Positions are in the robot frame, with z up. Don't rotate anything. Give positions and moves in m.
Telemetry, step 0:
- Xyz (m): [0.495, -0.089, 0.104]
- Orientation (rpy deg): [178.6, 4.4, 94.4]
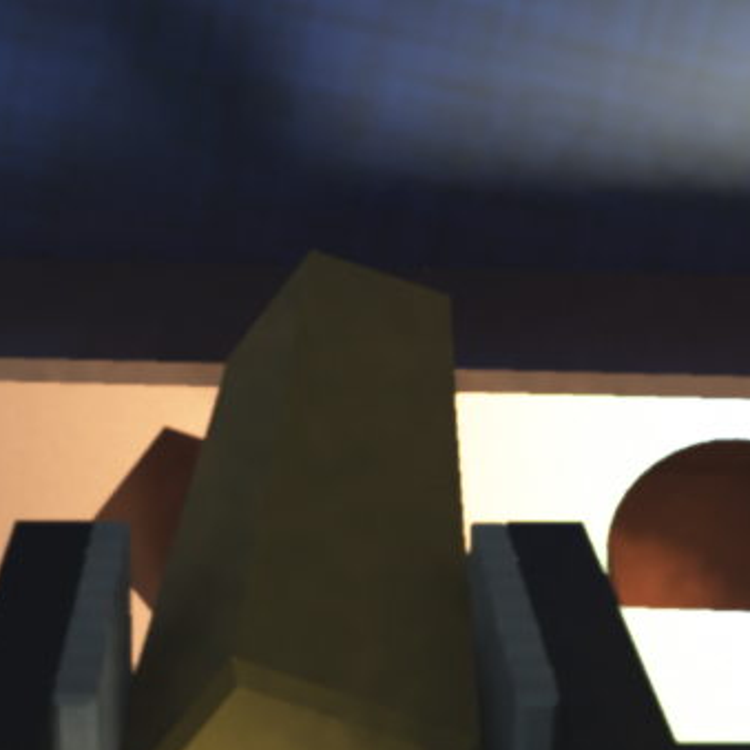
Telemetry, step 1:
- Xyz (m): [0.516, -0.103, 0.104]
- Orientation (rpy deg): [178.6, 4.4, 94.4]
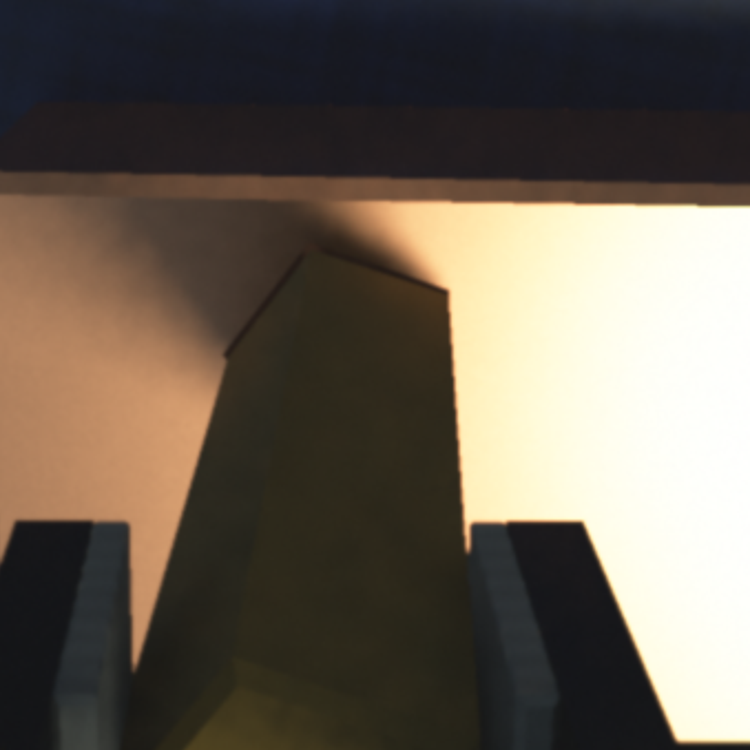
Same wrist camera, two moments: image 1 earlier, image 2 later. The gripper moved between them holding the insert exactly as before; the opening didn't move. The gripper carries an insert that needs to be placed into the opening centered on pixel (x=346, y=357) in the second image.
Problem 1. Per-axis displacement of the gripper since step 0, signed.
[0.021, -0.014, 0.000]
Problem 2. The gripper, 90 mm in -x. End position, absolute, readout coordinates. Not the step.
[0.426, -0.103, 0.104]
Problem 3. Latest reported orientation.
[178.6, 4.4, 94.4]
